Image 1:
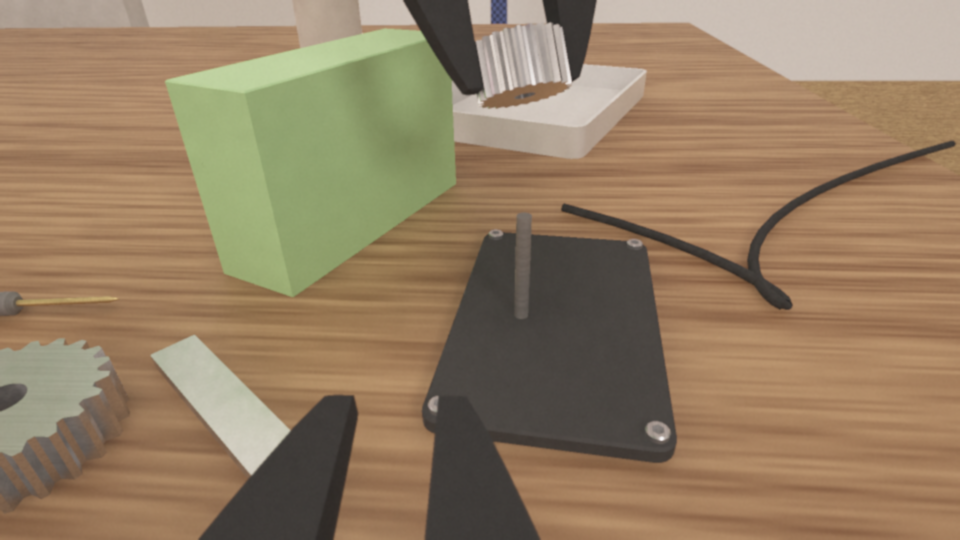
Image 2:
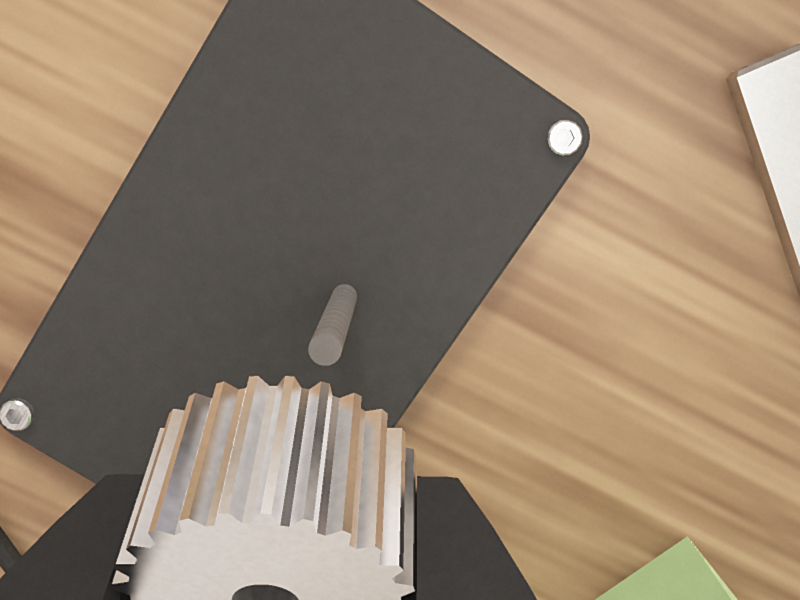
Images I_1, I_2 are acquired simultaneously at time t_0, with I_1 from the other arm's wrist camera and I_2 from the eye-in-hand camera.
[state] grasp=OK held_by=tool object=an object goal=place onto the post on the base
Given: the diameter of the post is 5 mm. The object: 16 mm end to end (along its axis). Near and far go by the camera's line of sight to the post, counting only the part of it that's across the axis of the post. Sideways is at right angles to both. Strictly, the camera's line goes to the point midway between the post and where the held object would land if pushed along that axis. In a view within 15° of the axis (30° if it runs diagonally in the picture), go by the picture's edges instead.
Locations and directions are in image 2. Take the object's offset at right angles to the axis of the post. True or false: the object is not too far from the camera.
False
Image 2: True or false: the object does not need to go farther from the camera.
True
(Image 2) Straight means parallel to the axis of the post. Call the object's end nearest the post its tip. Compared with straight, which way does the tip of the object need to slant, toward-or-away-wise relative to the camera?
Away from the camera
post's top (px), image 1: (524, 215)
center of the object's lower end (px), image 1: (524, 95)
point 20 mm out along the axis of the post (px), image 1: (525, 156)
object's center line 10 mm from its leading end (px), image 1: (518, 61)
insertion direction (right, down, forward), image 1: [0.02, 0.85, 0.53]
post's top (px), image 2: (324, 349)
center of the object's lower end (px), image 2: (287, 467)
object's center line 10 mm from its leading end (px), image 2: (274, 549)
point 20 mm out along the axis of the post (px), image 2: (309, 392)
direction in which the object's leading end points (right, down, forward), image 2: [0.02, -0.64, 0.77]
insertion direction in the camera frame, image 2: [0.01, -0.21, 0.98]
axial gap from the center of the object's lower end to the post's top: 3.8 cm
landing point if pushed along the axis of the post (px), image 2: (323, 365)
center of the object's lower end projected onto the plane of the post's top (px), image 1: (521, 212)
